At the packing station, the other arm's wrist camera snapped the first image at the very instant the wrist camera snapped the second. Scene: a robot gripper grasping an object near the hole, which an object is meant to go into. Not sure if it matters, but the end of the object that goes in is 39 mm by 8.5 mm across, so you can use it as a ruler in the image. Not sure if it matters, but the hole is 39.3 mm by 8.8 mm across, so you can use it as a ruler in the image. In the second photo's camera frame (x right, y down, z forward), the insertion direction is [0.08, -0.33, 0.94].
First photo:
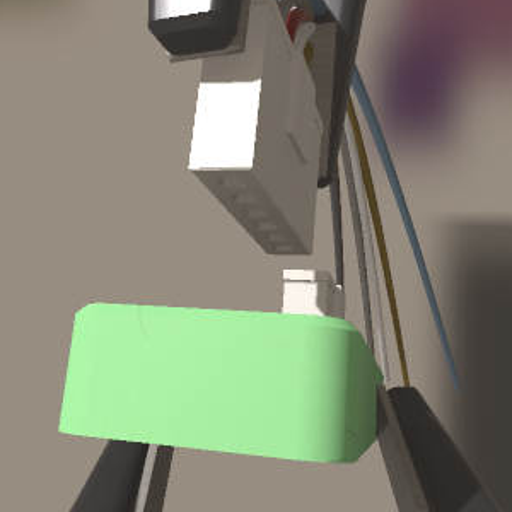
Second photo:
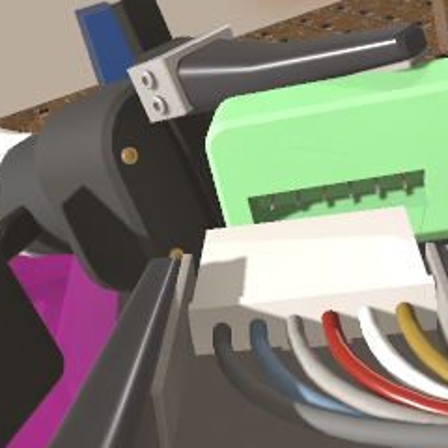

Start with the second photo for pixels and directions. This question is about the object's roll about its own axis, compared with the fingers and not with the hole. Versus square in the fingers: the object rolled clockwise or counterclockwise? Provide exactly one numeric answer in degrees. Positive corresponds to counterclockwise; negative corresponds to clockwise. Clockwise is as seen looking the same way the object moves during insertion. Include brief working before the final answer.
Across its leading end, its midline runs from [210, 247] to [405, 224]
Square in the fingers, that would run from [209, 240] to [406, 231]
So it's rolled about 5° counterclockwise
Answer: 5

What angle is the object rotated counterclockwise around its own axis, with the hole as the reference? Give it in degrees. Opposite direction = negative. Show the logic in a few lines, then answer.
Across its leading end, its midline runs from [210, 247] to [405, 224]
Matched to the hole, that would run from [212, 252] to [405, 218]
So it's rolled about 4° clockwise
Answer: -4

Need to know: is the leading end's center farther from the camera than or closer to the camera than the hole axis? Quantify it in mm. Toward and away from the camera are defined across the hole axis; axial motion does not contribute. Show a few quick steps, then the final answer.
The second photo: leading end at [307, 235], hole at [337, 201]
The first photo: leading end at [260, 220], hole at [276, 334]
Let g be the gap along the axis, d the offset away from the second photo's camera, and s the offset to the right in the second photo
s ≈ -6.4 mm
In the second photo it looks 6.6 mm out along the axis: 0.48 g + 0.87 d + 0.04 s = 6.6
In the first photo it looks 17.1 mm out along the axis: 1.0 g + 0.04 d - 0.09 s = 17.1
Solving: g = 16.6 mm, d = -1.3 mm
Answer: 1.3 mm closer

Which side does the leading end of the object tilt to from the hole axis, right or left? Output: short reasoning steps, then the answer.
Leading end at [307, 235]
20 mm back along its center line: [310, 297]
If it were straight, that would be at [305, 298]
The difference has a component of 5.6 px right
At about 5.84 px/mm, that's 5.6 / 5.84 = 1.0 mm
Its tail end leans asin(1.0 / 20) = 3° that way, so its leading end points left
Answer: Left

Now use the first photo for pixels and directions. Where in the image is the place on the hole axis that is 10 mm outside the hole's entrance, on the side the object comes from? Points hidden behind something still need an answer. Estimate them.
[280, 271]

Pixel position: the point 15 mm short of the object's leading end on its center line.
[269, 131]

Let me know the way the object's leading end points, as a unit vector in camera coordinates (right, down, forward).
[-0.10, 0.96, -0.27]

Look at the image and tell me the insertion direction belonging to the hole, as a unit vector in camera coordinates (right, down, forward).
[-0.09, 0.97, -0.23]

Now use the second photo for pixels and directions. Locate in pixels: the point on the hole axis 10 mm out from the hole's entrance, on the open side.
[338, 224]

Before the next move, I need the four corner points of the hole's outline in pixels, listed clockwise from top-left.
[247, 197], [424, 169], [430, 204], [255, 231]

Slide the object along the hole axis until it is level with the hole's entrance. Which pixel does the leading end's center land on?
[308, 195]

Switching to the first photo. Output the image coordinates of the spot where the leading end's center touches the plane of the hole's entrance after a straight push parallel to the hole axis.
[251, 328]
